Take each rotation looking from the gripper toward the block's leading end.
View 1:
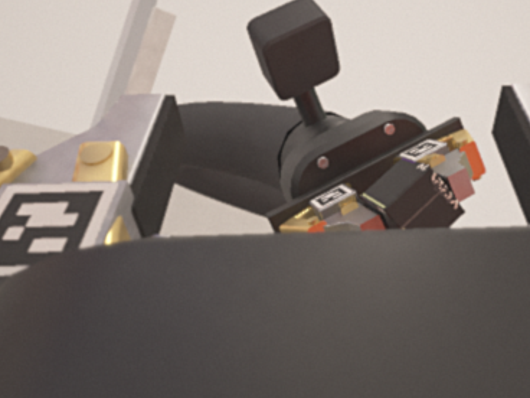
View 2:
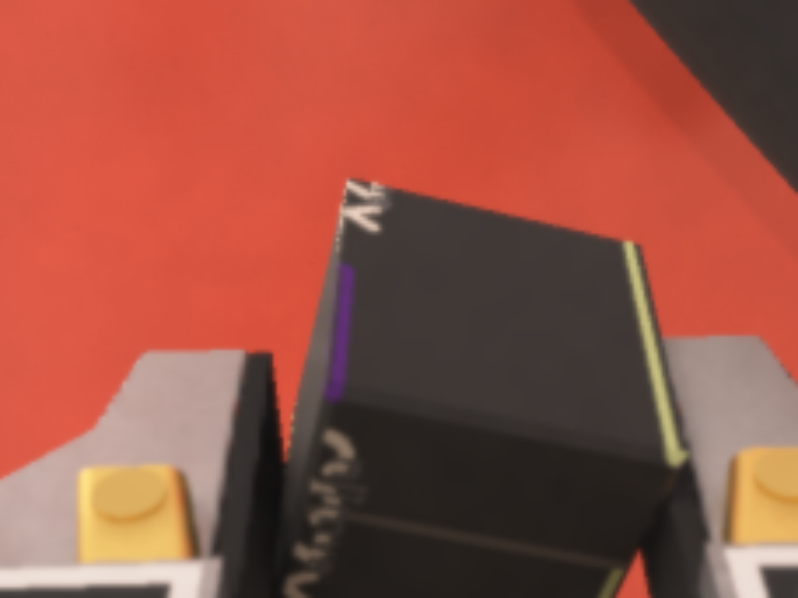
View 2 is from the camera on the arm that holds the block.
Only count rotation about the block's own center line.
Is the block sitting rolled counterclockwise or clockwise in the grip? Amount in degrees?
Clockwise, 16°
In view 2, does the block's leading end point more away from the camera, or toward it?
Away
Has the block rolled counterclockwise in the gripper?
No
